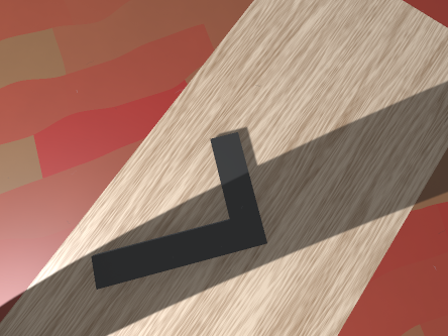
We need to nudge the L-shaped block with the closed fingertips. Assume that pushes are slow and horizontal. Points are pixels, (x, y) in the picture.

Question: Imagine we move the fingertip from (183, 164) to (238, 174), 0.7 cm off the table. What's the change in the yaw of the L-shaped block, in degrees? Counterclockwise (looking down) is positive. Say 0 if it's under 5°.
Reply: -17
